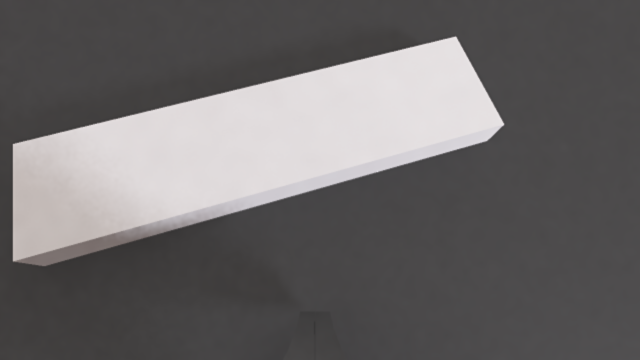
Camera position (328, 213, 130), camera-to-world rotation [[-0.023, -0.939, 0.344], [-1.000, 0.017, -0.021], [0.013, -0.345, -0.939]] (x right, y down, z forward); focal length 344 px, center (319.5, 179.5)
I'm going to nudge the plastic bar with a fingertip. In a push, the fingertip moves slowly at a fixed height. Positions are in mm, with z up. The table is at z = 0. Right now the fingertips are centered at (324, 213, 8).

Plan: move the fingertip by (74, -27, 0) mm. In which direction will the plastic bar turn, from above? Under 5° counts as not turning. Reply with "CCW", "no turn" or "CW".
CCW
